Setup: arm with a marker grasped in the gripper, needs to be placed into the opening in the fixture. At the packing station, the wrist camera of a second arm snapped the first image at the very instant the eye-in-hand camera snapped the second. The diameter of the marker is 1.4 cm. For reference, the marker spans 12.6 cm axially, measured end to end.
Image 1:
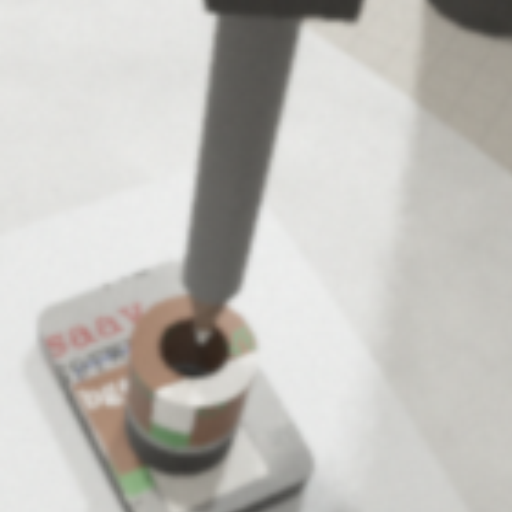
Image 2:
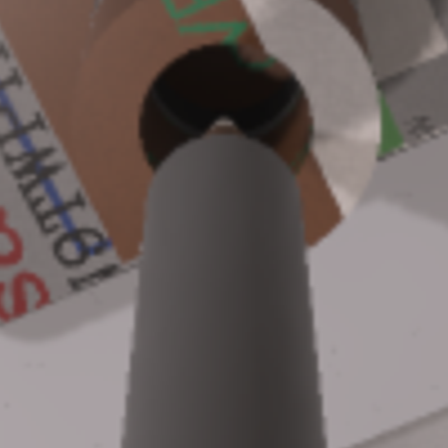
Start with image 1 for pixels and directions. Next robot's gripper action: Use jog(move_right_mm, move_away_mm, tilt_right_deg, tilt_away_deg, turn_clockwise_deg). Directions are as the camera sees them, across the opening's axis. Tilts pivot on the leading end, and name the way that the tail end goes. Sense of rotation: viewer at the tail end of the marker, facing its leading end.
jog(-1.2, -0.5, 0, 0, 0)
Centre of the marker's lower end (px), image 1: [201, 339]
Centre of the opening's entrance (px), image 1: [194, 347]
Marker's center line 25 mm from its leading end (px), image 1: [212, 278]
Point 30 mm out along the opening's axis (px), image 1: [207, 274]
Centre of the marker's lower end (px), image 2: [224, 125]
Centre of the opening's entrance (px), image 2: [226, 127]
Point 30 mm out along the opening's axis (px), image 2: [226, 228]
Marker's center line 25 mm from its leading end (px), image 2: [224, 209]
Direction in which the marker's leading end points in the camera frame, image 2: [0.00, -0.38, 0.92]
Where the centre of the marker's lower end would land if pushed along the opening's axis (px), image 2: [224, 115]
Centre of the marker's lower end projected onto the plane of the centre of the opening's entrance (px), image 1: [199, 347]
